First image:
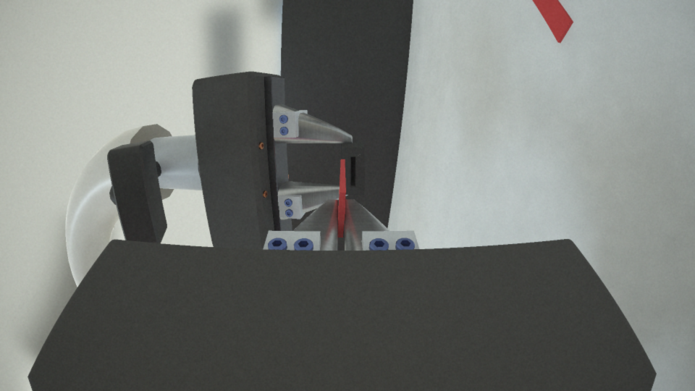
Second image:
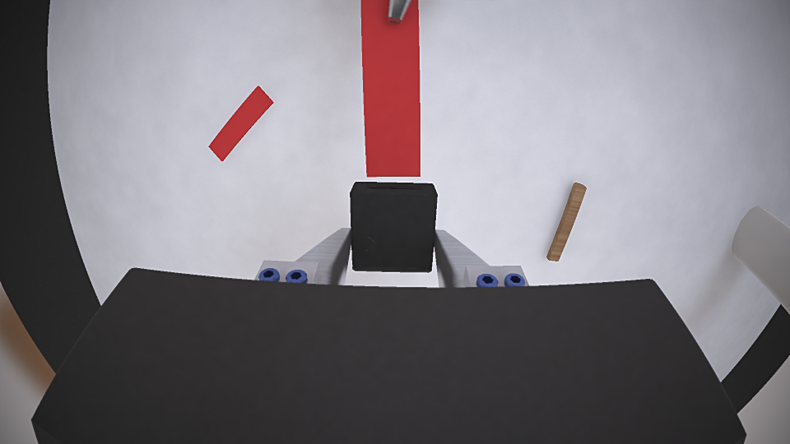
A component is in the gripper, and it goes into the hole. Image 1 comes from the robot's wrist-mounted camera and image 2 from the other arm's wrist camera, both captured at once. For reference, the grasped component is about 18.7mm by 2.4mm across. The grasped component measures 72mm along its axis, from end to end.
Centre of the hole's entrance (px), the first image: [353, 171]
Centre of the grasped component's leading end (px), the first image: [342, 174]
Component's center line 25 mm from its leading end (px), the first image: [341, 184]
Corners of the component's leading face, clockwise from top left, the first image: [340, 159], [344, 159], [343, 188], [339, 188]
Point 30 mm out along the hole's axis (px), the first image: [355, 185]
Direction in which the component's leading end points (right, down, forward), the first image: [-0.01, -0.29, 0.96]
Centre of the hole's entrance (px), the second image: [393, 187]
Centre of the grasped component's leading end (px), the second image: [393, 176]
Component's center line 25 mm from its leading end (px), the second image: [392, 103]
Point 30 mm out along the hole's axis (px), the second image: [395, 106]
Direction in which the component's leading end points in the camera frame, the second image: [0.02, 0.92, 0.38]
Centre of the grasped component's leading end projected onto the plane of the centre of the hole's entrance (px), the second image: [393, 192]
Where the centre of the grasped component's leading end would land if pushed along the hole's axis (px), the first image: [342, 171]
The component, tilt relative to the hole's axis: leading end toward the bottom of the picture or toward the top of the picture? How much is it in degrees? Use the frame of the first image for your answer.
2 deg down
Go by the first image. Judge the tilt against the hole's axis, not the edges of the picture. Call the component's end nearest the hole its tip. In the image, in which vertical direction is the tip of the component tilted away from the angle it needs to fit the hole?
Down
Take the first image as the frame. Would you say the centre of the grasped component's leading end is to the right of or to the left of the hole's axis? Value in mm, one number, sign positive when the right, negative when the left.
-7.1
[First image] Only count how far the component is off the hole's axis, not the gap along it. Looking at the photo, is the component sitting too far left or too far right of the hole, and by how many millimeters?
Too far left, 7.1 mm
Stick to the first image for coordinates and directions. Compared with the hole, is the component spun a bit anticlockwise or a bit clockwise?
clockwise
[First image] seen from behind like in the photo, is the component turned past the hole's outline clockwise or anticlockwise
clockwise
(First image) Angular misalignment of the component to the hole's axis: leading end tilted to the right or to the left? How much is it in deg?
0 deg
